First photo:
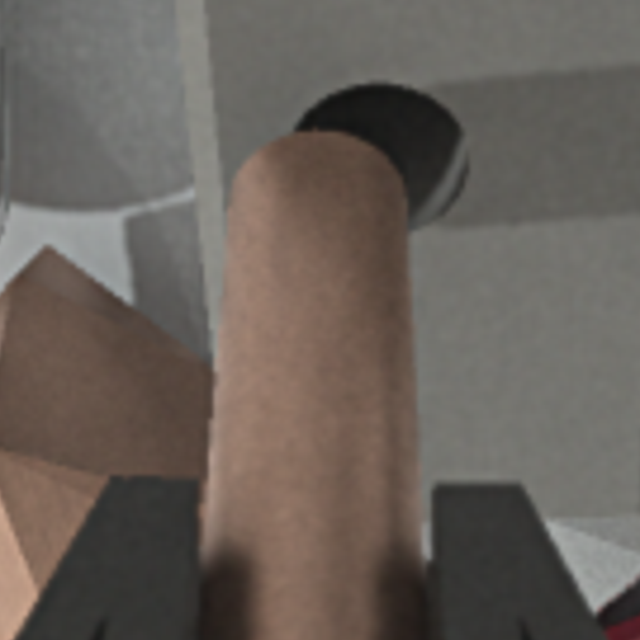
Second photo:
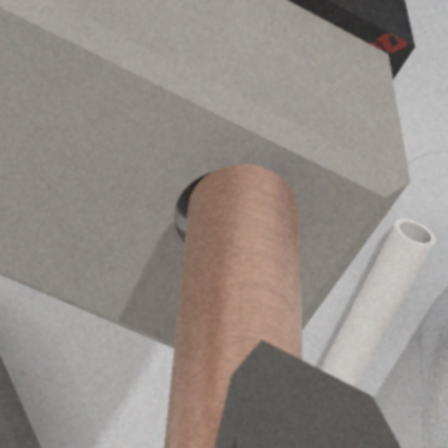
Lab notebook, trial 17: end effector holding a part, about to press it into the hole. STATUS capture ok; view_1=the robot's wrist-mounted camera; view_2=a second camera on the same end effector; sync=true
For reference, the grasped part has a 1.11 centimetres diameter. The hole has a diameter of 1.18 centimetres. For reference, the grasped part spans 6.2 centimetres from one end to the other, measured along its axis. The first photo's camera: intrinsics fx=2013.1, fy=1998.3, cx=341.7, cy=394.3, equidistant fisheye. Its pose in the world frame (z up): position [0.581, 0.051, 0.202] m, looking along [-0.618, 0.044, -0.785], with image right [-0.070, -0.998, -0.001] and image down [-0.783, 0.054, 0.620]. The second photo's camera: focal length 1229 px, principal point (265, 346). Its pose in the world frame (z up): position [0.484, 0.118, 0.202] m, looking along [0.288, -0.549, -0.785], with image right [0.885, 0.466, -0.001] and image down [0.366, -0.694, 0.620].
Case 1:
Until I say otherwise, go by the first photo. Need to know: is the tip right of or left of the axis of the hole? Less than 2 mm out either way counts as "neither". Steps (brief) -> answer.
Tip at (318, 206), hole at (377, 162)
Gap along the axis ≈ 4.4 mm
Pushed straight in, it lands at (318, 169)
Its miss has a component of 58.9 px left
Scale that way ≈ 15.6 px/mm
Offset = 58.9 / 15.6 = 3.8 mm
Answer: Left
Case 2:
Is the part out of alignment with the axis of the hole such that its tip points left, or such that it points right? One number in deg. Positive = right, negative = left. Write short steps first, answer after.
Tip at (318, 206)
30 mm back along its center line: (314, 527)
If it were straight, that would be at (311, 527)
The difference has a component of 2.4 px right
At about 19.76 px/mm, that's 2.4 / 19.76 = 0.1 mm
Its rear end leans asin(0.1 / 30) = 0° that way
Answer: 0
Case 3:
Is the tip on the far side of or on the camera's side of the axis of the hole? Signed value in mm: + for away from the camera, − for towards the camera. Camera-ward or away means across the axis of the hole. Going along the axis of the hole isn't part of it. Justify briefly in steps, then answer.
The first photo: tip at (318, 206), hole at (377, 162)
The second photo: tip at (243, 212), hole at (230, 218)
Let g be the gap along the axis, d the offset away from the first photo's camera, and s the offset to the right in the first photo
s ≈ -3.8 mm
In the first photo it looks 2.7 mm out along the axis: 0.52 g + 0.85 d + 0.02 s = 2.7
In the second photo it looks -0.7 mm out along the axis: 0.54 g - 0.4 d + 0.74 s = -0.7
Solving: g = 4.4 mm, d = 0.6 mm
Answer: 0.6
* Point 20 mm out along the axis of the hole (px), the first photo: (382, 348)
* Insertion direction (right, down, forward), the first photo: [0.00, -0.62, 0.78]
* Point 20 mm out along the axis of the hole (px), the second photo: (224, 334)
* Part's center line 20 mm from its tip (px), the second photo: (238, 334)
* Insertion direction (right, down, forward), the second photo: [0.00, -0.62, 0.78]
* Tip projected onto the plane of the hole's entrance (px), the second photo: (244, 189)
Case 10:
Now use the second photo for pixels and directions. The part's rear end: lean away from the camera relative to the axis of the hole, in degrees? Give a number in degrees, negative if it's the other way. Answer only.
0
